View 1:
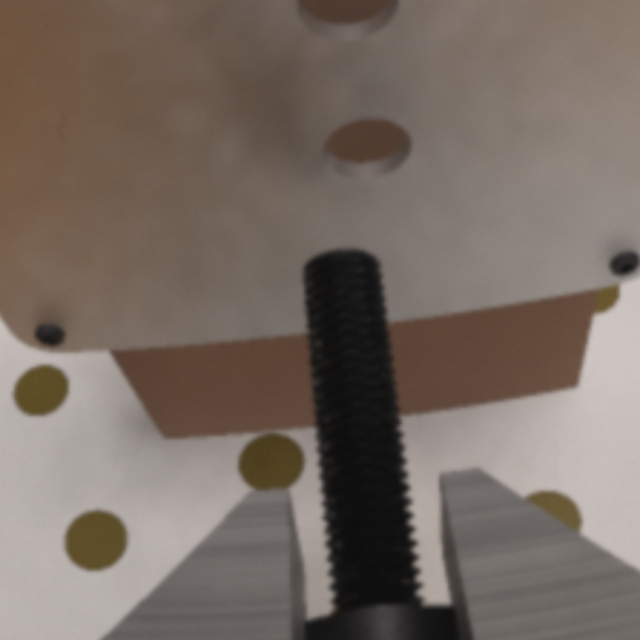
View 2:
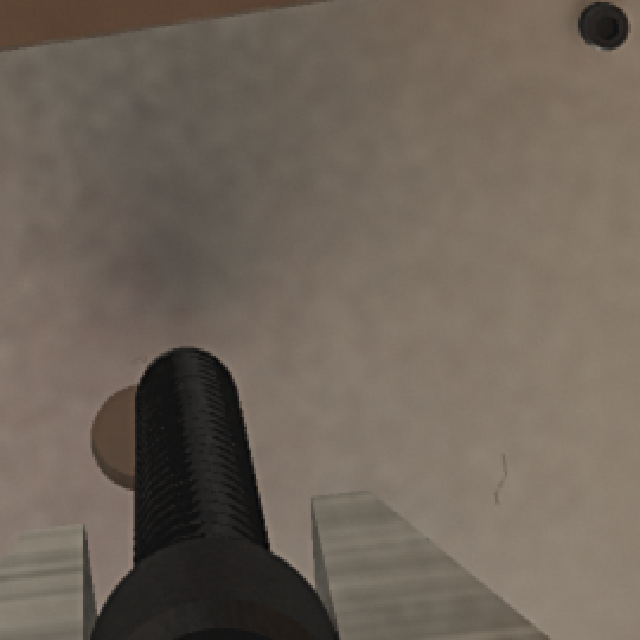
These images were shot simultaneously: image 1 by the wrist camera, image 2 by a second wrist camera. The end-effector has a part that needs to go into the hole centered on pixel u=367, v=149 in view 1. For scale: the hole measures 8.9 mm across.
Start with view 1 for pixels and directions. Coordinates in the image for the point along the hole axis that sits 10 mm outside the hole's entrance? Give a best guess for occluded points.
(378,228)

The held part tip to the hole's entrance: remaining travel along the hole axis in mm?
8.9 mm

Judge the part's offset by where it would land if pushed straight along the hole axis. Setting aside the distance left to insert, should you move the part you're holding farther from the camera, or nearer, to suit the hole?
Nearer

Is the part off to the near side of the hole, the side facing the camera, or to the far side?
far

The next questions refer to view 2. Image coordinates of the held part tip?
(186,398)

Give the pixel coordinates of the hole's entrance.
(144,437)

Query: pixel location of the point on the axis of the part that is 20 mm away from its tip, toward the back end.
(199,525)

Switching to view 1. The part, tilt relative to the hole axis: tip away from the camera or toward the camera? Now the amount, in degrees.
5° toward

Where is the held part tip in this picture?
(341,266)

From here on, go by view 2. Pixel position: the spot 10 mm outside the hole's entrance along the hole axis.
(146,505)

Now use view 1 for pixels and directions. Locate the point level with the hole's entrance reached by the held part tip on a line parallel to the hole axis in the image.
(334,198)

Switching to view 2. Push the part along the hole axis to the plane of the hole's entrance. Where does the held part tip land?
(181,347)

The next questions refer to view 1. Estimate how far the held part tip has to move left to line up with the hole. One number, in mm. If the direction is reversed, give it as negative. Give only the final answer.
-4.0

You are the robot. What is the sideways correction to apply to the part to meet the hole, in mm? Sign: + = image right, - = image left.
+4.0 mm

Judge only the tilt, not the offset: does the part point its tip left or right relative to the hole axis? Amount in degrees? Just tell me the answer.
0°
